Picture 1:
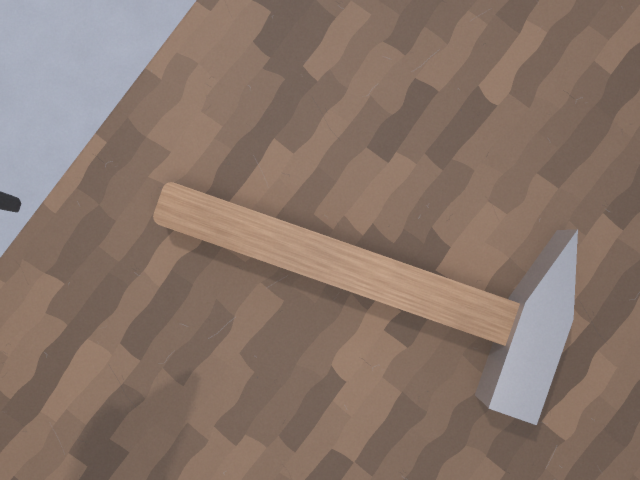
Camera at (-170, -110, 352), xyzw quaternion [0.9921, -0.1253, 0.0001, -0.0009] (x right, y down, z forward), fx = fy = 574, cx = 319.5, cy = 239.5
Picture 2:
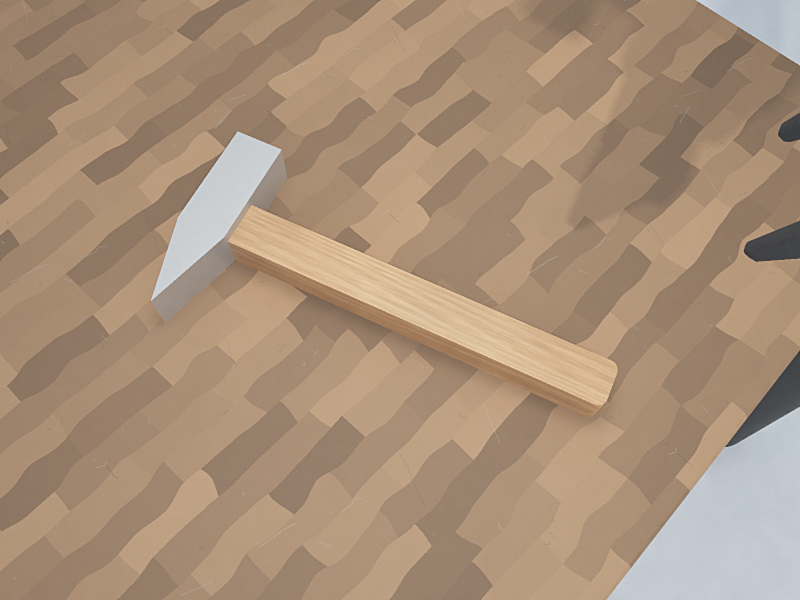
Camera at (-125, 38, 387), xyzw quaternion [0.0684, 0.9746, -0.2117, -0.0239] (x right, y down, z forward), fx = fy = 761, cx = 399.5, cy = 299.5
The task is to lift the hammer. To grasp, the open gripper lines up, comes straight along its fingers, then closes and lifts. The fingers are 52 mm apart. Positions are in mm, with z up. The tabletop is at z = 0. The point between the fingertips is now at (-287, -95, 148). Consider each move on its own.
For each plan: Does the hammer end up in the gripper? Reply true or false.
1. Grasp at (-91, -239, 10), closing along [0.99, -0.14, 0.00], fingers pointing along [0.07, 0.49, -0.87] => false
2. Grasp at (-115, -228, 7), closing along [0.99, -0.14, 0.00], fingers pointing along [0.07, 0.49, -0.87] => false
